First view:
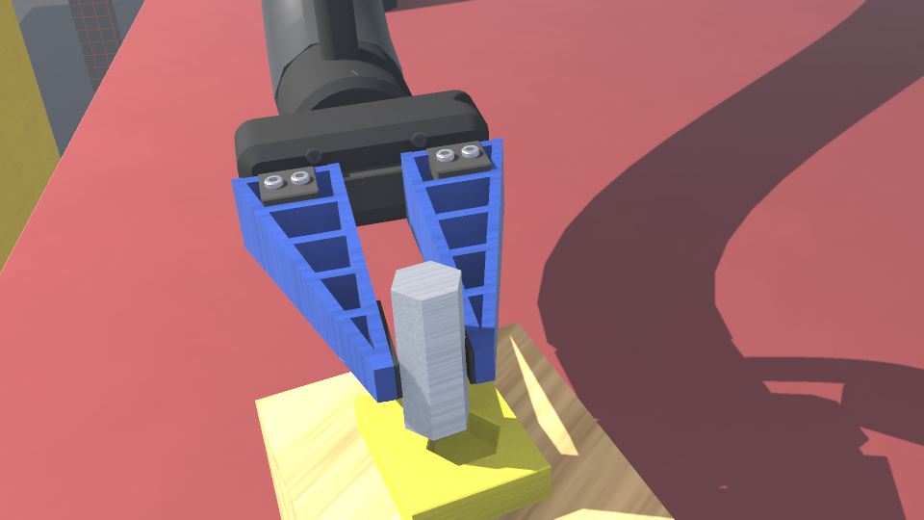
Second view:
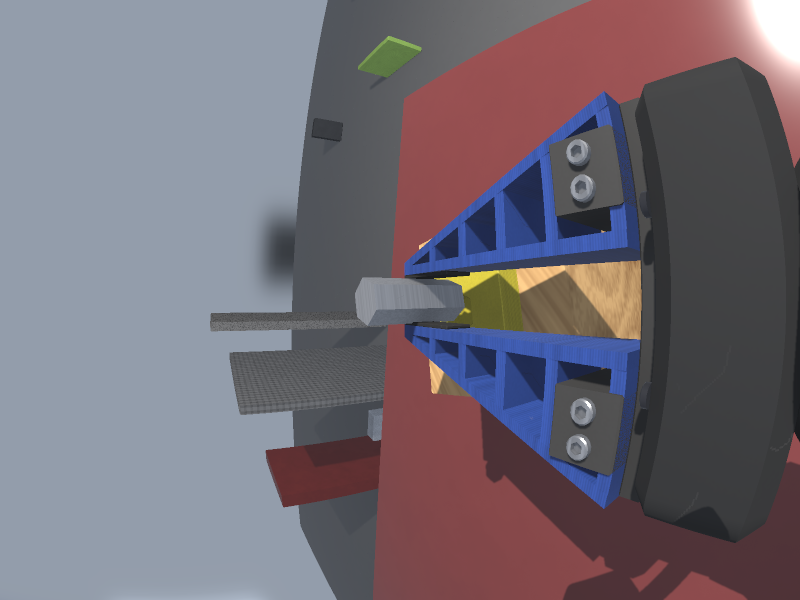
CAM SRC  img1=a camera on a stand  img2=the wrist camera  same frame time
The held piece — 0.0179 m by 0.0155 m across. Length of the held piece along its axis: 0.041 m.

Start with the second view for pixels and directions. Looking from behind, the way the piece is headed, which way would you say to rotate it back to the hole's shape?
Clockwise.
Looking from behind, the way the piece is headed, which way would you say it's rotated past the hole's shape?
Counterclockwise.
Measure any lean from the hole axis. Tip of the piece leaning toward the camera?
No
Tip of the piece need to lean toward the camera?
Yes
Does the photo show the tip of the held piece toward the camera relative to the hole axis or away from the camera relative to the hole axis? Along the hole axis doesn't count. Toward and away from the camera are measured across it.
Toward
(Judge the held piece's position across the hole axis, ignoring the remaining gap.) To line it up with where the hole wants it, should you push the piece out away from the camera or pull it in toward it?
Push out
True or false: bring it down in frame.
True
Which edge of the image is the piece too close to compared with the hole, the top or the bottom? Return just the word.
top
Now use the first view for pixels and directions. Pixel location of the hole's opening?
(463, 436)
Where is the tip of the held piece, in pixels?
(437, 417)
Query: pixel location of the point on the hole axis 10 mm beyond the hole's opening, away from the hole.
(461, 407)
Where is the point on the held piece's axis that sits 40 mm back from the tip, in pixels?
(426, 283)
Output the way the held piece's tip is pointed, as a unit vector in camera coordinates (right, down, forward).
[0.05, 0.86, 0.51]
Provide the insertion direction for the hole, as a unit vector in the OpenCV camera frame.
[0.05, 0.83, 0.56]
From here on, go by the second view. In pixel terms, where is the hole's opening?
(458, 313)
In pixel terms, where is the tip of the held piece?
(451, 300)
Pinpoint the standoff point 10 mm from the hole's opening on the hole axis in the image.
(440, 314)
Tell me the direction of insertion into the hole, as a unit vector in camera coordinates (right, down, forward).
[0.87, 0.00, 0.50]
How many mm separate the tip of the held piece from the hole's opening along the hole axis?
6 mm
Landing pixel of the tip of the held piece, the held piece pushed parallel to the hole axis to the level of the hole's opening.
(462, 300)
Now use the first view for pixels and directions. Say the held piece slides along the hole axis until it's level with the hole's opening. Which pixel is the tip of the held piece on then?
(439, 434)
